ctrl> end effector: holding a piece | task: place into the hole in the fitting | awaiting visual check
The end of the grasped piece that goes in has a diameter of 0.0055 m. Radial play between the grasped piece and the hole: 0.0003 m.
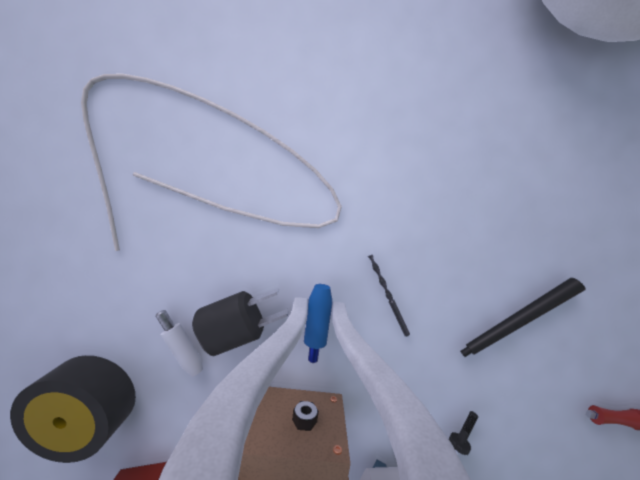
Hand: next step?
Move the piece 8 mm toward the camera. Then push it straight in.
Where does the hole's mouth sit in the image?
(306, 410)
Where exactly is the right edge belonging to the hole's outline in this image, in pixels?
(311, 410)
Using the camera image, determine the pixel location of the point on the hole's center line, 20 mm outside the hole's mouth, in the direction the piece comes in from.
(310, 375)
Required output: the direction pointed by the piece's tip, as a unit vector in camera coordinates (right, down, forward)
[-0.12, 0.98, 0.17]
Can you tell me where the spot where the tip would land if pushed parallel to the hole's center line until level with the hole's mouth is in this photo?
(307, 397)
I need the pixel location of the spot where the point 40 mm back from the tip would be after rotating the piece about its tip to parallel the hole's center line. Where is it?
(322, 289)
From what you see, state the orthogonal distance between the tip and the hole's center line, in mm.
8 mm
